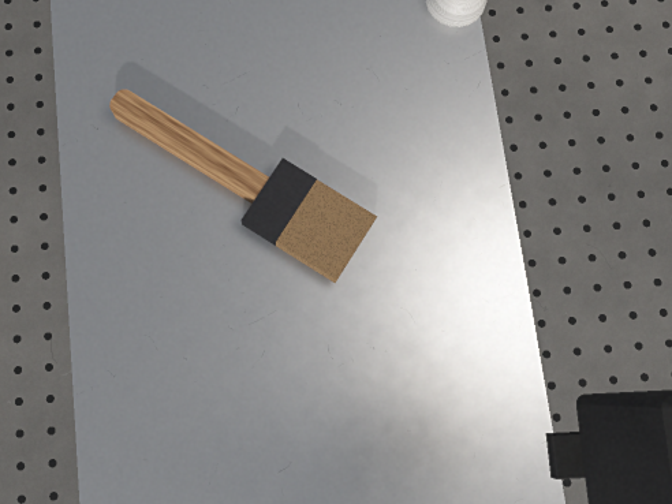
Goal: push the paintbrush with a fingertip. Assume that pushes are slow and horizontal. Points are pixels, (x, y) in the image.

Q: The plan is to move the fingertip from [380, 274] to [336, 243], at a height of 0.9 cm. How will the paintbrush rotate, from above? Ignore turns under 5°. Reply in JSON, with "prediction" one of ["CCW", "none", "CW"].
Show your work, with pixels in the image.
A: In the image, it goes mostly left.
The center of mass is at [259, 190].
The push's line passes through the center of mass.
Pushing left, through the center of mass, slides it with almost no turn.
Answer: {"prediction": "none"}
